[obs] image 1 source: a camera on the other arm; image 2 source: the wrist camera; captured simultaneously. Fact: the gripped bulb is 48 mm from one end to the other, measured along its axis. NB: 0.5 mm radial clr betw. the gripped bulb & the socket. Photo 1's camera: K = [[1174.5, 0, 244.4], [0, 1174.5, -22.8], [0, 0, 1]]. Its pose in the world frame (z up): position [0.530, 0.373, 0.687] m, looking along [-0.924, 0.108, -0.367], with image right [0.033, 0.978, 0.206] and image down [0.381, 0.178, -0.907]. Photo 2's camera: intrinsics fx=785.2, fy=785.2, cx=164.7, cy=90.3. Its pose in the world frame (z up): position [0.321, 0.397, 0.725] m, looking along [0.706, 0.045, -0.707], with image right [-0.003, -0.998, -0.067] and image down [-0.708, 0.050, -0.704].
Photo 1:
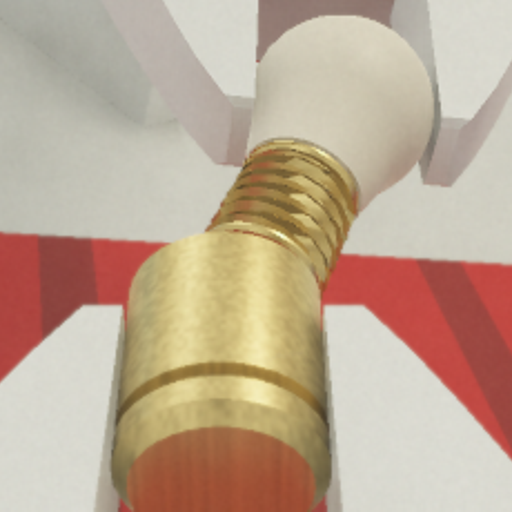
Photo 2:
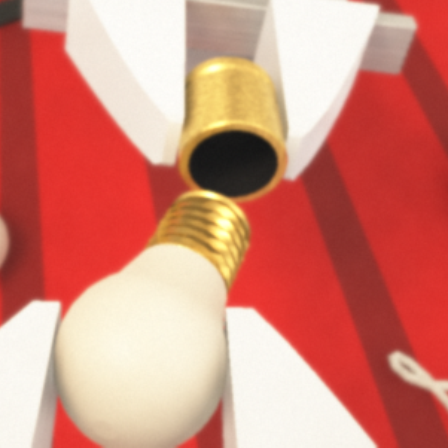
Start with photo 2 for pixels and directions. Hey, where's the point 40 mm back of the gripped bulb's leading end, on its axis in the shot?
[127, 385]
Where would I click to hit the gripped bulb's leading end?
[210, 224]
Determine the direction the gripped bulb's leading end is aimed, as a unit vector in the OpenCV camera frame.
[0.36, -0.47, 0.81]
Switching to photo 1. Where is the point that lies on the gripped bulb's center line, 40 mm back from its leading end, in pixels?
[351, 86]
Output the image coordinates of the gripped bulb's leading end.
[256, 276]
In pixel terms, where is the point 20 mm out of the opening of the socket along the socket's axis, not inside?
[226, 182]
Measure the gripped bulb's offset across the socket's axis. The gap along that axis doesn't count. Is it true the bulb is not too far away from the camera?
No
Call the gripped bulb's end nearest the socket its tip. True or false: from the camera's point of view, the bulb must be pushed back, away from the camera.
False
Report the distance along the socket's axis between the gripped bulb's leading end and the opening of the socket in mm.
10.2 mm
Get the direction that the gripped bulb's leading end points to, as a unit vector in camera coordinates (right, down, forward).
[-0.36, 0.52, -0.77]
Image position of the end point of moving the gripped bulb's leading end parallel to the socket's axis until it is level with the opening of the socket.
[257, 341]
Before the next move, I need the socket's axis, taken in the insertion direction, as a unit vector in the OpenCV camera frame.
[0.00, 0.52, -0.85]
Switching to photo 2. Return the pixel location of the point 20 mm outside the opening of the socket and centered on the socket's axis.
[240, 239]
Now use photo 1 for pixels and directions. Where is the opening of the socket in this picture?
[224, 300]
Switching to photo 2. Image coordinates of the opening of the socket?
[233, 164]
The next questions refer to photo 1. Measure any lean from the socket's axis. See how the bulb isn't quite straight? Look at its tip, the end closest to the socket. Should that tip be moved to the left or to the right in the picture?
Right
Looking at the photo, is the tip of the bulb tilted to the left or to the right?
To the left.
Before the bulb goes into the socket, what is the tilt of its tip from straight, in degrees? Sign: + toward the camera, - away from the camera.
-3°
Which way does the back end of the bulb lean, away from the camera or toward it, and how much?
Toward the camera, 3 degrees.
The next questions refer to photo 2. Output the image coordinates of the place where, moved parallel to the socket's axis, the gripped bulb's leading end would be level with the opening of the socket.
[208, 187]
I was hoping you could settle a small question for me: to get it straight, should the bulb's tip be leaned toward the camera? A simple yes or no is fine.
Yes
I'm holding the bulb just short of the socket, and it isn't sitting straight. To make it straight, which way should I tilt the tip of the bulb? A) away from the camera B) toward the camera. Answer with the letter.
B
